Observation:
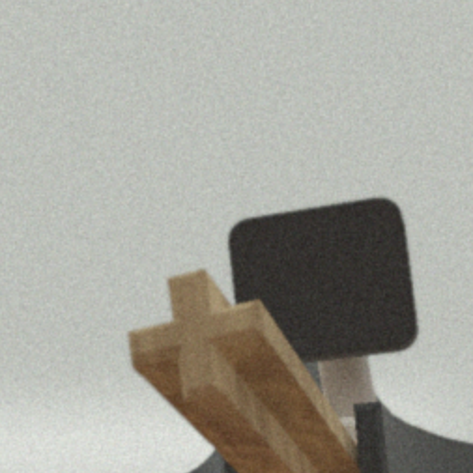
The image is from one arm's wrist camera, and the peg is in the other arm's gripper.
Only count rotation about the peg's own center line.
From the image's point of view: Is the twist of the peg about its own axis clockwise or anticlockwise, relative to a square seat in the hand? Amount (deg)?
5° anticlockwise
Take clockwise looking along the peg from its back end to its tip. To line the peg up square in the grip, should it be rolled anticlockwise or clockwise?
Anticlockwise
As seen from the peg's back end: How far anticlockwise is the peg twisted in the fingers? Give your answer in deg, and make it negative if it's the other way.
-5
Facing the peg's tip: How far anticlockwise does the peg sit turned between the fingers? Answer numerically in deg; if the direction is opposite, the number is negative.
5
